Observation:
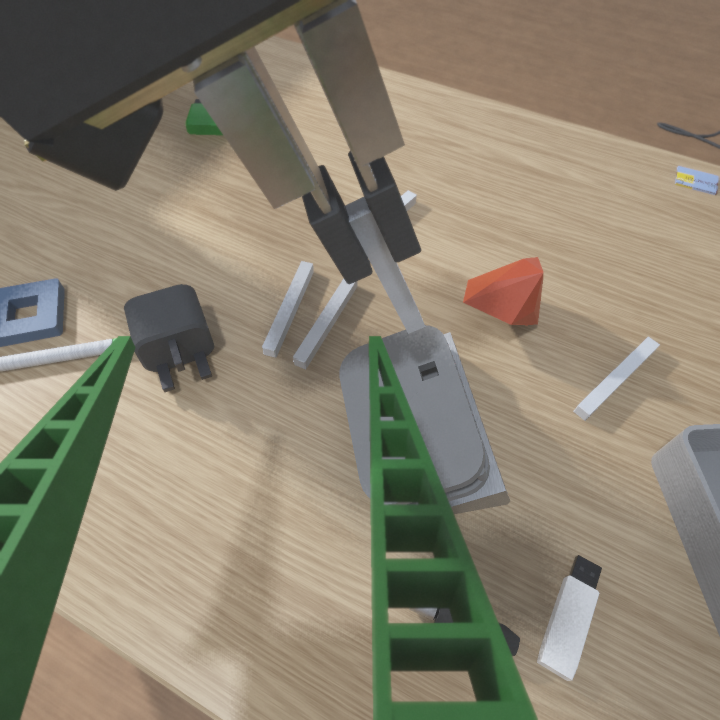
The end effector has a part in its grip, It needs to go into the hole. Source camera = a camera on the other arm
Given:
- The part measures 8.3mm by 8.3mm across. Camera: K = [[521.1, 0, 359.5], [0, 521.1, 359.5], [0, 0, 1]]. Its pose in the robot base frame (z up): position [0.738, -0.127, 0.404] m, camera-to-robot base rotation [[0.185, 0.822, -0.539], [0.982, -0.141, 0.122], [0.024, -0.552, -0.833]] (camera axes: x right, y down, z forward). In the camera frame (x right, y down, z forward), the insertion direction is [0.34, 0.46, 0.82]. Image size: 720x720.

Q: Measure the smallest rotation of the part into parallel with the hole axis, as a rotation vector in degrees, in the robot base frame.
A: [0, 0, 0]

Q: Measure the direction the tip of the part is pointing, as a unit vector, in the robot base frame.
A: [0.00, 0.37, -0.93]

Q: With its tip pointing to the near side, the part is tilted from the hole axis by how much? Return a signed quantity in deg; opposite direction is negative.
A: 0

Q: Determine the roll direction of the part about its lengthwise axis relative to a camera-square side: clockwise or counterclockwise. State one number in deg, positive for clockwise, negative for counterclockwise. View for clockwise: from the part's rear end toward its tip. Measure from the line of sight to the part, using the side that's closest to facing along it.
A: 4

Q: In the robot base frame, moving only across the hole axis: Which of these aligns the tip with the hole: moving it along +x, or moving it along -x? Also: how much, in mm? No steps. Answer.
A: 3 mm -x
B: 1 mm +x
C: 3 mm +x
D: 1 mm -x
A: B
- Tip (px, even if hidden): [414, 323]
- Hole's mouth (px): [428, 370]
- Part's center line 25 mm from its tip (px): [399, 292]
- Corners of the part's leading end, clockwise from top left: [404, 321], [419, 314], [424, 326], [409, 333]
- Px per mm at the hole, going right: 1.9
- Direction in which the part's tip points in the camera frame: [0.34, 0.46, 0.82]
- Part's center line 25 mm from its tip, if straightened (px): [399, 292]
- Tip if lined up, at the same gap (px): [406, 328]
